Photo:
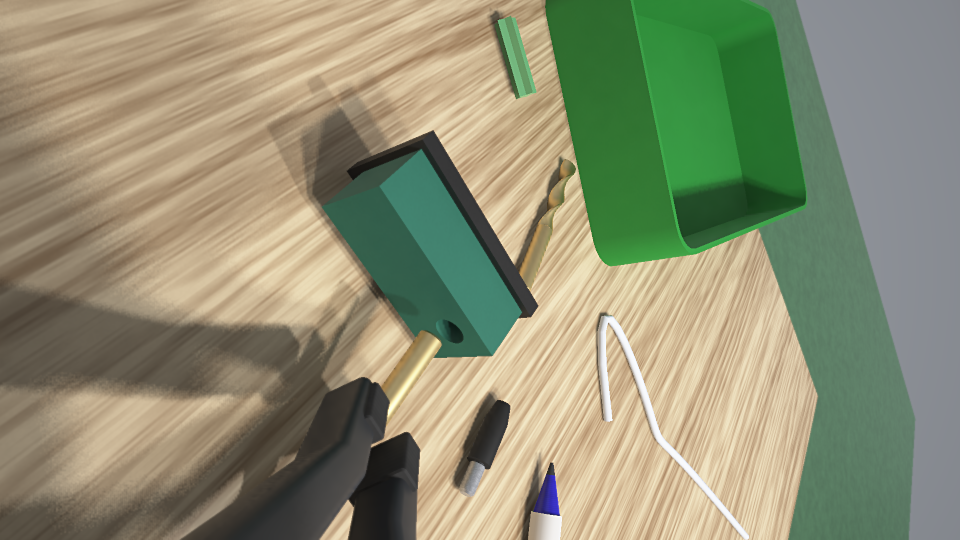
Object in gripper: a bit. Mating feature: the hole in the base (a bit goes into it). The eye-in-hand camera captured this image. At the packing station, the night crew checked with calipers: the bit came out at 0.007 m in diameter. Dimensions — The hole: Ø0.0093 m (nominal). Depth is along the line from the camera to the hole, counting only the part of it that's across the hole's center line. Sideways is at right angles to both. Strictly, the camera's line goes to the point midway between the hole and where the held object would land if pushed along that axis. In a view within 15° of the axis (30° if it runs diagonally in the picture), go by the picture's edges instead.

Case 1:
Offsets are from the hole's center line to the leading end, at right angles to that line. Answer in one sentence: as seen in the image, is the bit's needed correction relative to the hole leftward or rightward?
Its needed correction is rightward.
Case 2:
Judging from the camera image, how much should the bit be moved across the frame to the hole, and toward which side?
3.0 mm toward the right
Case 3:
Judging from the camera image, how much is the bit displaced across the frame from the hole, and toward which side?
3.0 mm toward the left
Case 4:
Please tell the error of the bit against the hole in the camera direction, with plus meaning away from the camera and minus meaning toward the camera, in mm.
-4.6 mm
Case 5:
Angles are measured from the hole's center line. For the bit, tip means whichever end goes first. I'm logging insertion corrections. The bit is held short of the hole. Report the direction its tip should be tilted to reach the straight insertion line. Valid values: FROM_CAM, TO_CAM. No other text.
FROM_CAM
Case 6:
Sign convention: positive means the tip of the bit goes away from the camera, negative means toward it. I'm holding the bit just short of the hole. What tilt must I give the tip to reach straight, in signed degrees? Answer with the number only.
15
